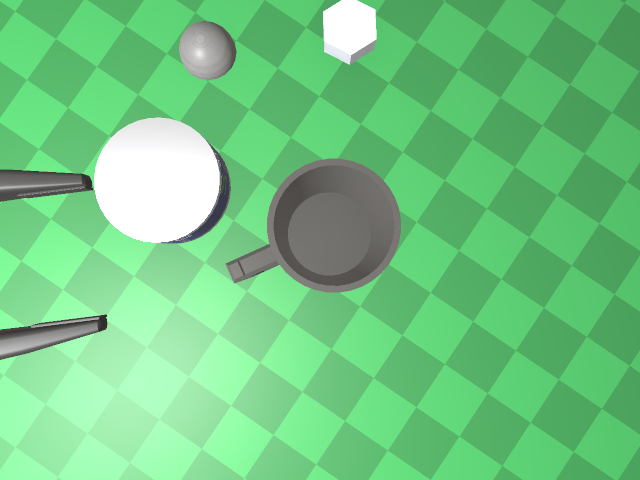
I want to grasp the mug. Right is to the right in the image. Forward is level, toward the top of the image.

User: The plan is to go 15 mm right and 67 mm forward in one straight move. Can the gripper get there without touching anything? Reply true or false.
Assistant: true
